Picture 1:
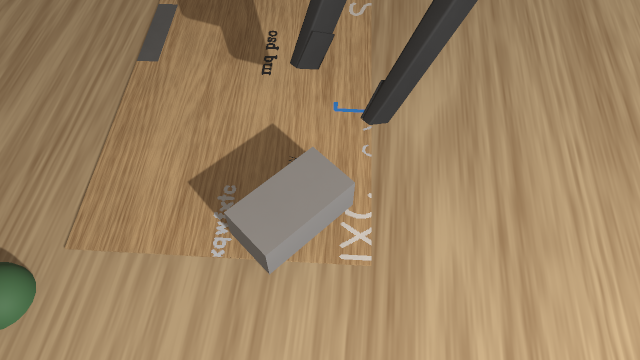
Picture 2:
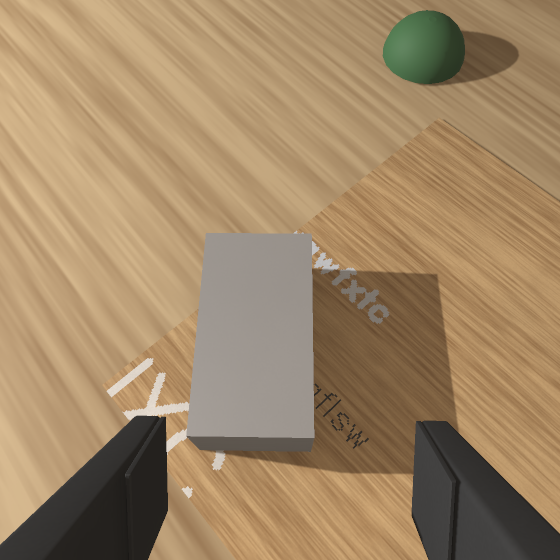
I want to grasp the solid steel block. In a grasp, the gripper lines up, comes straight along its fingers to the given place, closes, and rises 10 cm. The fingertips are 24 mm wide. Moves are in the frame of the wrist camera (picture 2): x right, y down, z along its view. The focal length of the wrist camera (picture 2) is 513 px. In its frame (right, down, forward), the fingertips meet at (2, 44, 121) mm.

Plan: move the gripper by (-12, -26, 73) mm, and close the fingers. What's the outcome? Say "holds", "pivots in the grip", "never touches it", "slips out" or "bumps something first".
holds
